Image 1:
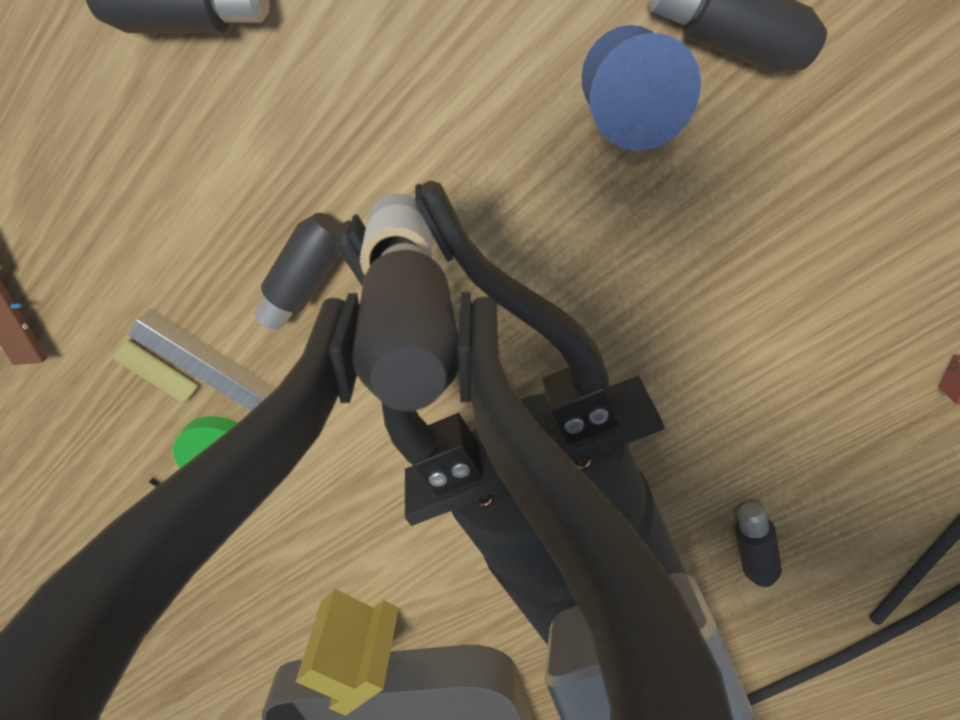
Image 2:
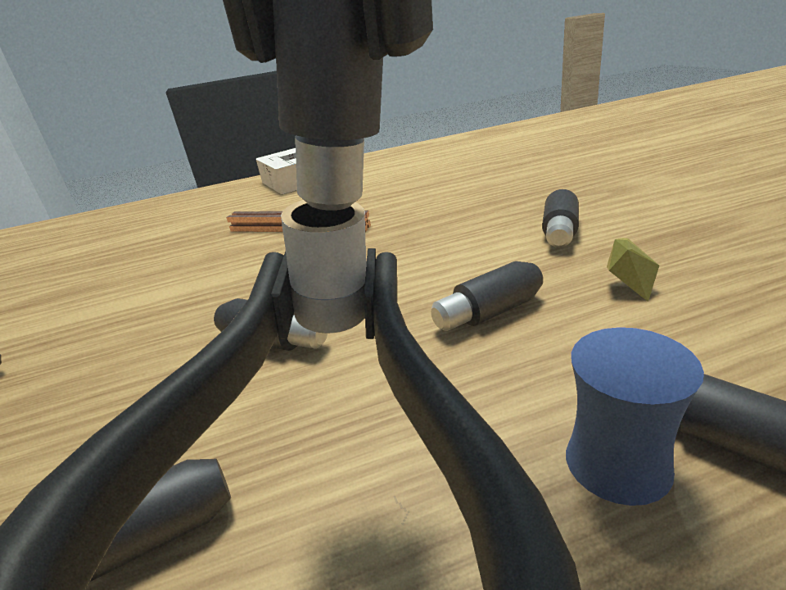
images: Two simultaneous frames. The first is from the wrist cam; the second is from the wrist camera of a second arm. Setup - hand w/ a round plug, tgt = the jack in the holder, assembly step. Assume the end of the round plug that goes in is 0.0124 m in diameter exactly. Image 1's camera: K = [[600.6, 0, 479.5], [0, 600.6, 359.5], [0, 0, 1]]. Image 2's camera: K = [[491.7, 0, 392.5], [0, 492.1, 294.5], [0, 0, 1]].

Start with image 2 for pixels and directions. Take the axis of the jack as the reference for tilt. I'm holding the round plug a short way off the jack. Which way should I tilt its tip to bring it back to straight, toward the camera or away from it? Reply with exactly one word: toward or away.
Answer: away
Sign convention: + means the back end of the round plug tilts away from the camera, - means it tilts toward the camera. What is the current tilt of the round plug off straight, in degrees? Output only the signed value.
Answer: +3
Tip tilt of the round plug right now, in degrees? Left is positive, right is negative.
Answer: +4°
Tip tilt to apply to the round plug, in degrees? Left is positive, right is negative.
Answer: -4°
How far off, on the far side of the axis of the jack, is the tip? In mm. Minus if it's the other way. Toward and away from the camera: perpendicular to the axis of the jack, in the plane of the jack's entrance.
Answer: -1.2
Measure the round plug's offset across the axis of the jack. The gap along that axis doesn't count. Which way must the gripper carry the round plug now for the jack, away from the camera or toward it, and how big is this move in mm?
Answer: Away from the camera, 1.2 mm.
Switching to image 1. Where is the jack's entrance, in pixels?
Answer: (396, 261)
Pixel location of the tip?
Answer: (405, 267)
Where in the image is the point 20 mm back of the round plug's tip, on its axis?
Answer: (406, 302)
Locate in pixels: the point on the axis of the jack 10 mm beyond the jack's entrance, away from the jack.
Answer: (395, 280)
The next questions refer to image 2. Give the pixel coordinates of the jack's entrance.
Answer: (323, 213)
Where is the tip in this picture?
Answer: (330, 201)
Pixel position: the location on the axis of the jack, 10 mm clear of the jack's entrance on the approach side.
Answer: (319, 164)
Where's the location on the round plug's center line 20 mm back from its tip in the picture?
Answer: (330, 91)
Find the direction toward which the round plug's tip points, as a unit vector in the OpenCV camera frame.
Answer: [-0.07, 0.85, 0.52]
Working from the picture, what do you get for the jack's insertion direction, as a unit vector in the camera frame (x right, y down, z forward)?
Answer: [0.00, 0.83, 0.56]
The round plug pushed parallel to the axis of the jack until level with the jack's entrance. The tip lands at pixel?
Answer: (331, 215)
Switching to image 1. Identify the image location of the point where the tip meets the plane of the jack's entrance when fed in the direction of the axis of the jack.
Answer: (405, 262)
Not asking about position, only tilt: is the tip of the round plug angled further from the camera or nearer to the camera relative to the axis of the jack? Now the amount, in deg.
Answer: Further, 5°
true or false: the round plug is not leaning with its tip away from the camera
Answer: false
